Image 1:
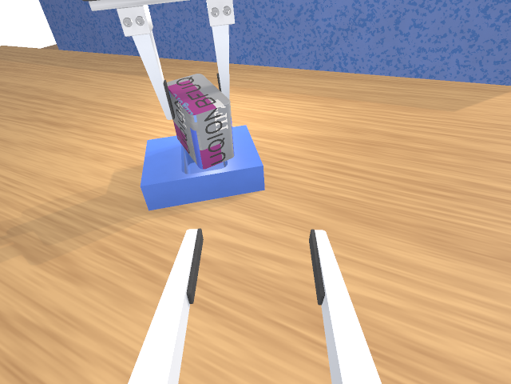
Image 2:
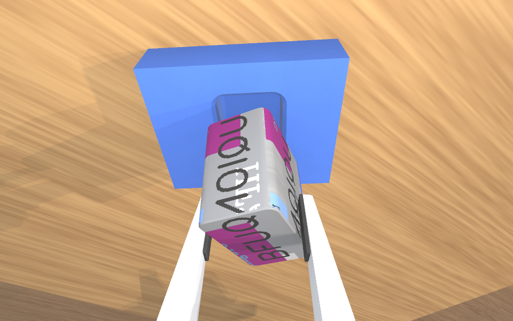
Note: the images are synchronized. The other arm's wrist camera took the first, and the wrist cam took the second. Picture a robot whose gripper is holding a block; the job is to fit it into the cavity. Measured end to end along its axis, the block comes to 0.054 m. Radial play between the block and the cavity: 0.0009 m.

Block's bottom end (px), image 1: (205, 146)
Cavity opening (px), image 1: (203, 153)
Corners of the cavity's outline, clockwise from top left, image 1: (182, 142), (218, 136), (226, 166), (184, 173)
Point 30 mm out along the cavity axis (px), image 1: (197, 123)
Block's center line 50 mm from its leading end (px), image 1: (197, 96)
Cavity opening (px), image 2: (251, 141)
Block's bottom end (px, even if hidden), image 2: (256, 149)
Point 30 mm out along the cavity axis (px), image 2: (251, 178)
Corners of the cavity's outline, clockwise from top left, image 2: (213, 98), (283, 94), (282, 176), (226, 178)
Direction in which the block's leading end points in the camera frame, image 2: [-0.04, -0.79, 0.62]
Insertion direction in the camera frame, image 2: [0.00, -0.66, 0.75]
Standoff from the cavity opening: 6.9 mm
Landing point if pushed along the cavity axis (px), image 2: (256, 141)
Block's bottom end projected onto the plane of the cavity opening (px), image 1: (206, 153)
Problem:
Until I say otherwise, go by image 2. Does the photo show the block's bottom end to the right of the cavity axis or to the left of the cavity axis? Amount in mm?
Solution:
Right, 2.9 mm
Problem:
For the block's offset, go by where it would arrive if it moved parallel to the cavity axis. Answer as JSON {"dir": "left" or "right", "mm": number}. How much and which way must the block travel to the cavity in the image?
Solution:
{"dir": "left", "mm": 2.9}
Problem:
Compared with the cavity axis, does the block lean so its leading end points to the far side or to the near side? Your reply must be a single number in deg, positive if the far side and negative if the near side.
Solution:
-10
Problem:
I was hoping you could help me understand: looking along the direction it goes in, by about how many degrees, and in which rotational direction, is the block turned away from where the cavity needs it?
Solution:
20° counterclockwise
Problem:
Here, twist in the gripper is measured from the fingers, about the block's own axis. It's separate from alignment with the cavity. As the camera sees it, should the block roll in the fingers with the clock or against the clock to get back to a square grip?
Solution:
with the clock
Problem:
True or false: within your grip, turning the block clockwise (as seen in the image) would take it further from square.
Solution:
False
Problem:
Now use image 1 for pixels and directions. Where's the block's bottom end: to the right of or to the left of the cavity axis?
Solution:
Right
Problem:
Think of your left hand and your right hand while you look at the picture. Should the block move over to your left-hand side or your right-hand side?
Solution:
It should move over to the left-hand side.
